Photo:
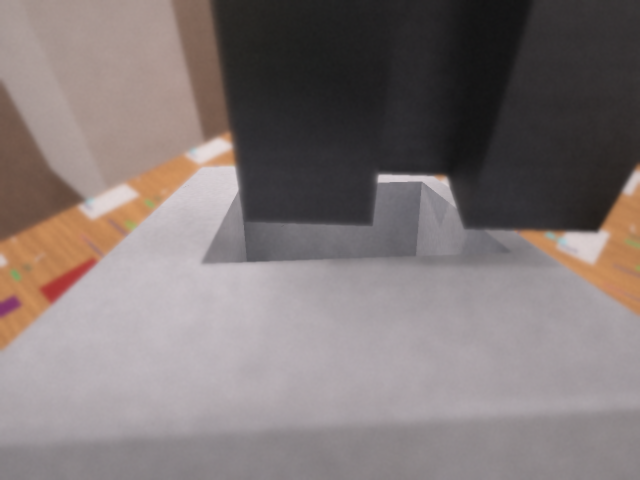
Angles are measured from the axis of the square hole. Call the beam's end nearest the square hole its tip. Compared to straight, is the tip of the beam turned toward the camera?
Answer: No

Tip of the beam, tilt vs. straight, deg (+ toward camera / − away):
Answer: -19°

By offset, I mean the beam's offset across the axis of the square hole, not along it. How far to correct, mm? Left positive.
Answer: 7 mm

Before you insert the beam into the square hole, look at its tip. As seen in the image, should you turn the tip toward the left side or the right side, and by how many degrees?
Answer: The right side, 3 degrees

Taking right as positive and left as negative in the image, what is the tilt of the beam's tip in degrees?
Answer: -3°

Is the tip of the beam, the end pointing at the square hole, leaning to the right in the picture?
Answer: No

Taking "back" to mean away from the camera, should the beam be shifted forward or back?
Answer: back

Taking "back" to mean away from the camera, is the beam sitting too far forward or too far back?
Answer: too far forward

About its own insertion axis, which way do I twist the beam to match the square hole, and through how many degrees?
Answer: Counterclockwise, through 6 degrees.

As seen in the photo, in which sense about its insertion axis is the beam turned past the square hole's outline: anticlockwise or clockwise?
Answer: clockwise

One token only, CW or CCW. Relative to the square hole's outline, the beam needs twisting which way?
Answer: CCW
